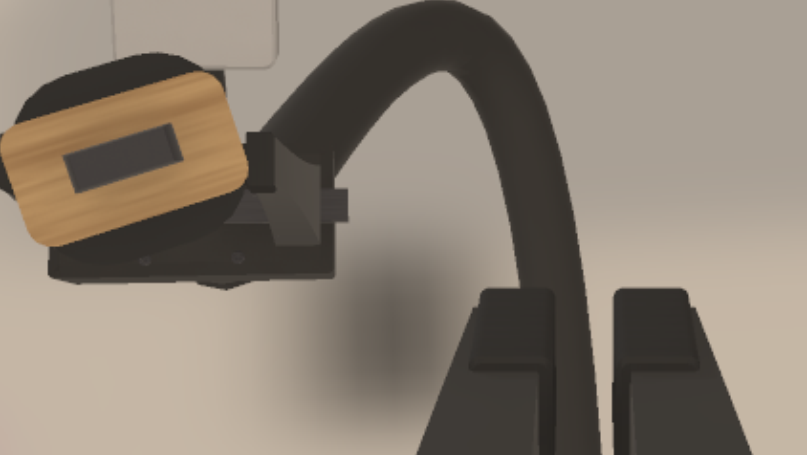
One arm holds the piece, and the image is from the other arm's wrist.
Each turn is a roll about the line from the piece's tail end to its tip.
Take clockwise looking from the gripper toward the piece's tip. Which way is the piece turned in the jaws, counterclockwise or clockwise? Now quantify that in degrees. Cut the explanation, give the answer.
Clockwise, 17°
